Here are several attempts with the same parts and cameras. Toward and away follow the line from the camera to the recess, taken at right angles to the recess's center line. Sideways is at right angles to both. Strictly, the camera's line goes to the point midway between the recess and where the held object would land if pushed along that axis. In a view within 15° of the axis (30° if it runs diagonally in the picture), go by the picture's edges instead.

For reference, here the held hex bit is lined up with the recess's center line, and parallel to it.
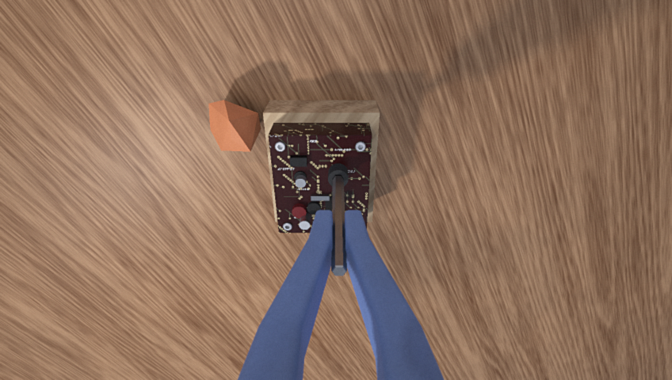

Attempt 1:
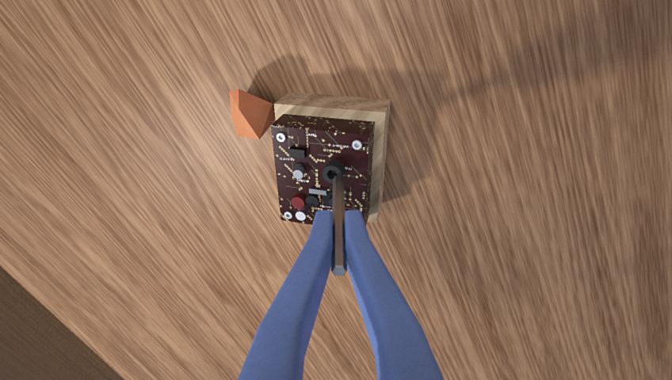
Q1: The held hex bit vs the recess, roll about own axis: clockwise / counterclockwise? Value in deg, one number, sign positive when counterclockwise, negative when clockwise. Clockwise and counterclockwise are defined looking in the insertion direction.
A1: 0

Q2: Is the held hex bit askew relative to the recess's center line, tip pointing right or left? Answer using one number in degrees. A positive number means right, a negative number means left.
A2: -13

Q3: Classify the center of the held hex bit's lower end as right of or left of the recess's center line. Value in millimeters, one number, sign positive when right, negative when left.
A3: 4
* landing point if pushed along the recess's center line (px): (338, 177)
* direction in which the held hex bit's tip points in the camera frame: [0.00, -0.52, 0.86]

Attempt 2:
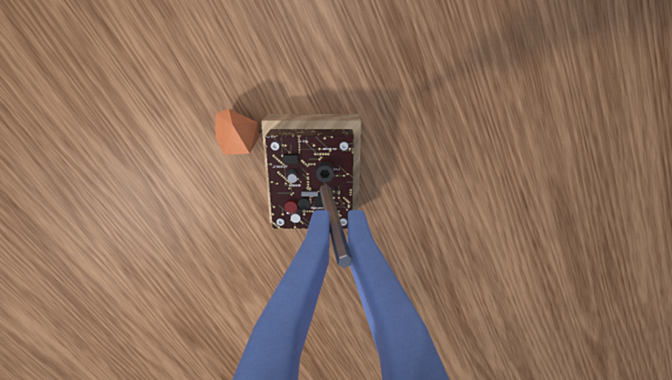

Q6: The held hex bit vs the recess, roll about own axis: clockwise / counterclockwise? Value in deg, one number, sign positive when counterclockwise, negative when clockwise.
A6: 17

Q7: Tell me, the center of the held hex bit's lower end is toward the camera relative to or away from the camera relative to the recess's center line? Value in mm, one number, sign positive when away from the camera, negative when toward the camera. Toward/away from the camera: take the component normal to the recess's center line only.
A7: -1

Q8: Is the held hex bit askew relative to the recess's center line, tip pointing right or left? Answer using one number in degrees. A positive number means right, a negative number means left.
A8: -8

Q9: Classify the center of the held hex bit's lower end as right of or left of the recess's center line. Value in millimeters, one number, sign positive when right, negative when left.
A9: 1
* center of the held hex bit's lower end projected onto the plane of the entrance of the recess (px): (326, 172)
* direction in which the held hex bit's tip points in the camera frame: [-0.14, -0.39, 0.91]
